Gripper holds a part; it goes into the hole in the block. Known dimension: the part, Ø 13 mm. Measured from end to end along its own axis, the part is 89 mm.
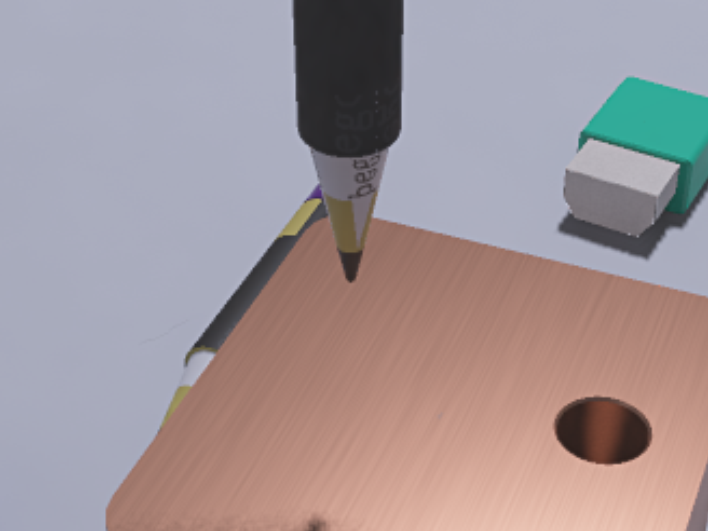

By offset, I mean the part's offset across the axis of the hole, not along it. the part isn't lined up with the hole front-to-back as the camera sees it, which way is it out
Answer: forward, toward the camera
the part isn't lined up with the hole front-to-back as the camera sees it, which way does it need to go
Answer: back, away from the camera
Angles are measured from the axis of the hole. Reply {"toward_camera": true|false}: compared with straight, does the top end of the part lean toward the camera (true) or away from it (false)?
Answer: {"toward_camera": true}
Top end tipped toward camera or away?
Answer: toward
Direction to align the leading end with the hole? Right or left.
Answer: Right
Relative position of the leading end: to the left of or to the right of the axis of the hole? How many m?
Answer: 0.038 m left
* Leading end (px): [350, 279]
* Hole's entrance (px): [603, 429]
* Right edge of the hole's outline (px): [649, 433]
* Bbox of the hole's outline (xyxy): [557, 398, 648, 462]
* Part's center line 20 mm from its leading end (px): [349, 162]
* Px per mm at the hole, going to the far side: 4.5
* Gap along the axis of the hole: 0.032 m
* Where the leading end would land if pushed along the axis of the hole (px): [351, 446]
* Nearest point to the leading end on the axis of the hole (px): [626, 263]
